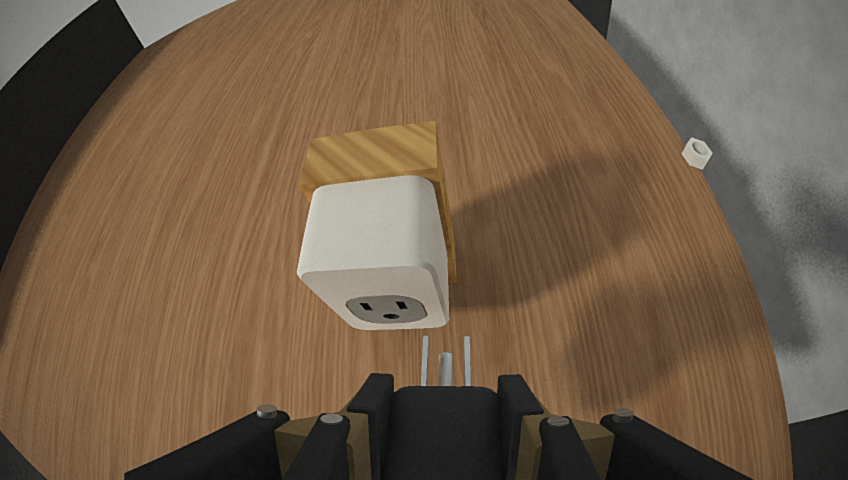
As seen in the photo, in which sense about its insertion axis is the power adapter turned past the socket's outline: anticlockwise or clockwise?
clockwise
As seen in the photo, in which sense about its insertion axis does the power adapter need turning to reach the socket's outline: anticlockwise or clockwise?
anticlockwise
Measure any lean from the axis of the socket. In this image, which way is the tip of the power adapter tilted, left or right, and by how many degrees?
Right, 3 degrees
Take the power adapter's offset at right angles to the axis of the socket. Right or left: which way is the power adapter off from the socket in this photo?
It's off to the right.
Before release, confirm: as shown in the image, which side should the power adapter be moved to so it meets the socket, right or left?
Left
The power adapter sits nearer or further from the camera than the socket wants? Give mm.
Nearer, 6.3 mm.
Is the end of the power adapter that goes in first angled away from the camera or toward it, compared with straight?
away
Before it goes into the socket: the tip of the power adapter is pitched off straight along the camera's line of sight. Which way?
Away from the lens
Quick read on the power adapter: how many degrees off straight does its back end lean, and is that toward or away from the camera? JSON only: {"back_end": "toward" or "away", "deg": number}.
{"back_end": "toward", "deg": 12}
